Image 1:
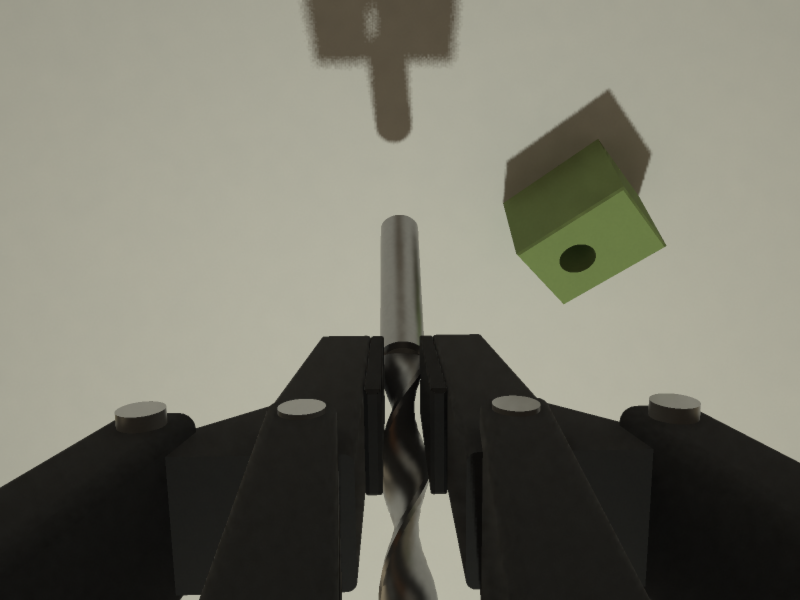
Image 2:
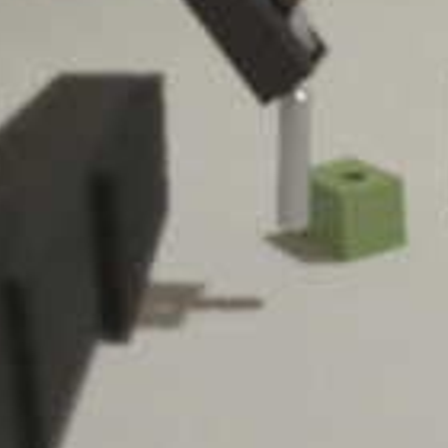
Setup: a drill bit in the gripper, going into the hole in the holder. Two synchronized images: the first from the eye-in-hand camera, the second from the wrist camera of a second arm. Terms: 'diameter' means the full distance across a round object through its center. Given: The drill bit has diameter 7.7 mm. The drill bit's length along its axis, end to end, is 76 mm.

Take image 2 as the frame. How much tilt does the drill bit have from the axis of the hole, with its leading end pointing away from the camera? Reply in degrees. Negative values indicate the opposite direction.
1

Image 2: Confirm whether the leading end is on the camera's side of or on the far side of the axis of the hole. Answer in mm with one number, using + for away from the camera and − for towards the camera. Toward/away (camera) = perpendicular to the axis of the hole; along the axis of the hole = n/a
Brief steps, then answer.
Image 2: leading end at [292, 226], hole at [352, 176]
Image 1: leading end at [399, 226], hole at [577, 258]
Let g be the gap along the axis, d the offset away from image 2's camera, and s the offset to the right in image 2
s ≈ -16.4 mm
In image 2 it looks -11.3 mm out along the axis: 0.95 g + 0.32 d + 0.01 s = -11.3
In image 1 it looks -31.0 mm across the axis (right is positive): 0.96 d - 0.27 s = -31.0
Solving: g = 0.7 mm, d = -36.9 mm
Answer: -36.9

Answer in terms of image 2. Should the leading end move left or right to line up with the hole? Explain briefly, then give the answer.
Leading end at [292, 226], hole at [352, 176]
Gap along the axis ≈ 0.4 mm
Pushed straight in, it lands at [292, 227]
Its miss has a component of 63.3 px left
Scale that way ≈ 3.87 px/mm
Offset = 63.3 / 3.87 = 16.4 mm
Answer: right

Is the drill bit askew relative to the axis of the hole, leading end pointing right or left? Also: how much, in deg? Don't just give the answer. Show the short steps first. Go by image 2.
Leading end at [292, 226]
50 mm back along its center line: [296, 24]
If it were straight, that would be at [278, 24]
The difference has a component of 18.8 px right
At about 4.32 px/mm, that's 18.8 / 4.32 = 4.4 mm
Its rear end leans asin(4.4 / 50) = 5° that way, so its leading end points left
Answer: left, 5°

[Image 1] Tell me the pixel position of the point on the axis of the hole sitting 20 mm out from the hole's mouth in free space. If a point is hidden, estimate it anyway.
[601, 322]

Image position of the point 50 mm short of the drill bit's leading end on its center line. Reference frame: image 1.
[404, 440]

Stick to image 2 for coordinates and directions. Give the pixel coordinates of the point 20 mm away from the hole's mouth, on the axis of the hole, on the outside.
[348, 106]

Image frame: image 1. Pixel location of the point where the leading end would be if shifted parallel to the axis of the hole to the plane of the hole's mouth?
[399, 225]

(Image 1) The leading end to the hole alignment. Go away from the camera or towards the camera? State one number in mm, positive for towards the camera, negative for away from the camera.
-19.3

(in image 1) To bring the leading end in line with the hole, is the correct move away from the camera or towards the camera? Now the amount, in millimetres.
away, 19.3 mm
